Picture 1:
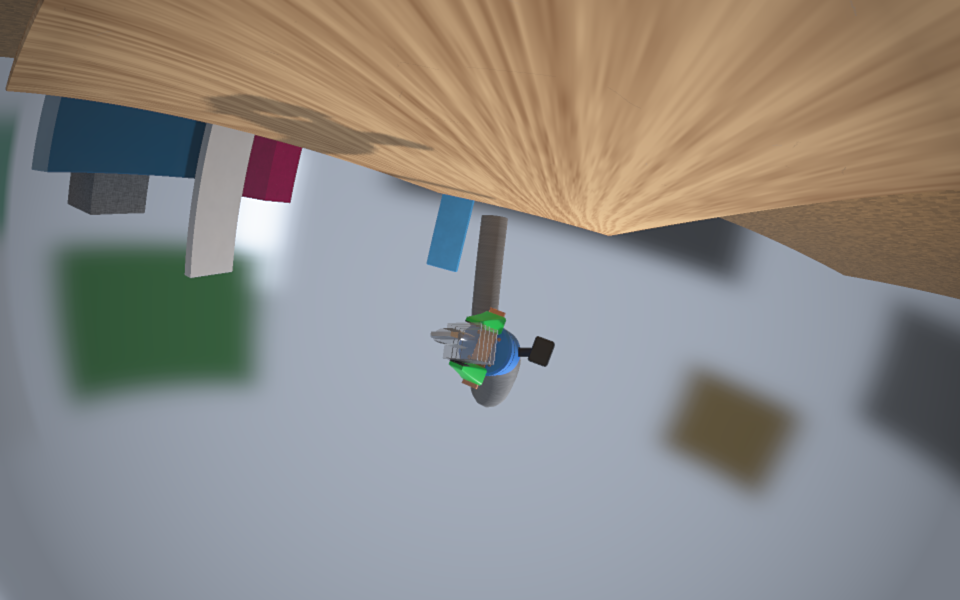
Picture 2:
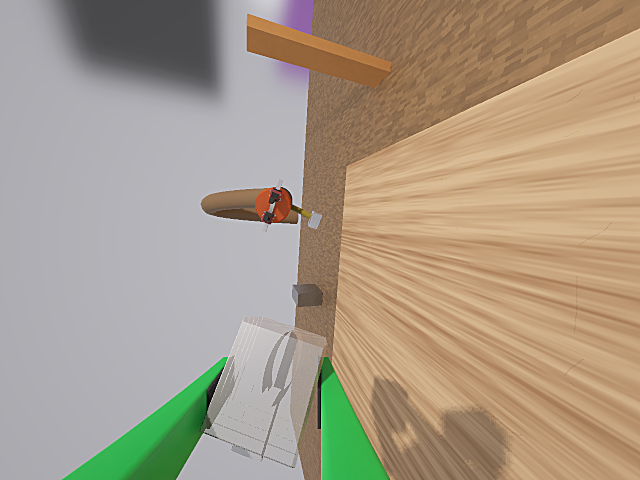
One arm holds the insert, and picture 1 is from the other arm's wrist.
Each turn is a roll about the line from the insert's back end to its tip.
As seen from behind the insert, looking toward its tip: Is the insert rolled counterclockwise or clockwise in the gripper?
Clockwise
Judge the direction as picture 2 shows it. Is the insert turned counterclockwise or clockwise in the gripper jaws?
Clockwise
